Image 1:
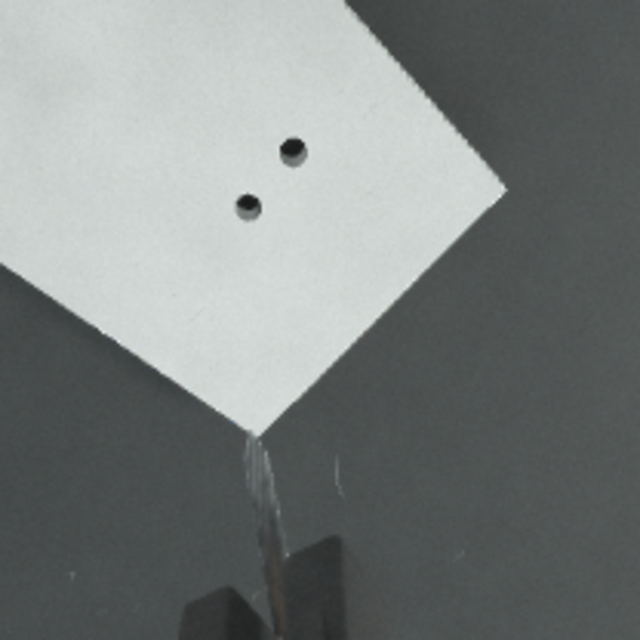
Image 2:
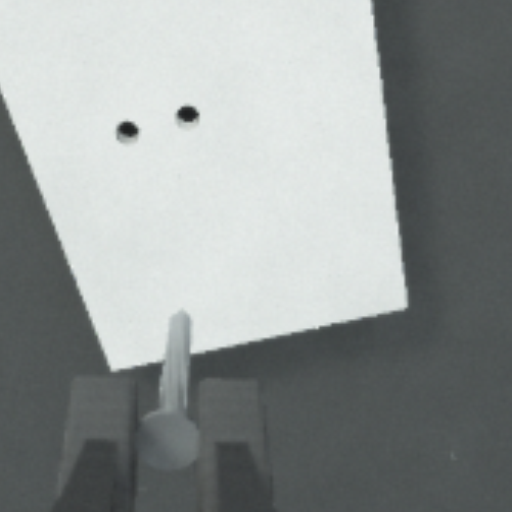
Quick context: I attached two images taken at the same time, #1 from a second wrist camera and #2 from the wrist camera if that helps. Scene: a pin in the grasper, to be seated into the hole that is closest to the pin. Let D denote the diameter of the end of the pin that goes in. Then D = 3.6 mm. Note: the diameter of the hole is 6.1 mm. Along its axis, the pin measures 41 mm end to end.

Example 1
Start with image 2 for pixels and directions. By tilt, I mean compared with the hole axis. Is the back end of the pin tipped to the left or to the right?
left

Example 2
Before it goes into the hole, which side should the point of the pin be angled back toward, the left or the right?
It should be angled back toward the left.

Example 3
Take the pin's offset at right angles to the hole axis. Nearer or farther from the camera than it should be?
farther

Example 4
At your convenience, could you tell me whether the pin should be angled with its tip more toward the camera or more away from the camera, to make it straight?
Toward

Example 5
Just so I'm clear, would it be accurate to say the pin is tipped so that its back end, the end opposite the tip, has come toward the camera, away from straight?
Yes
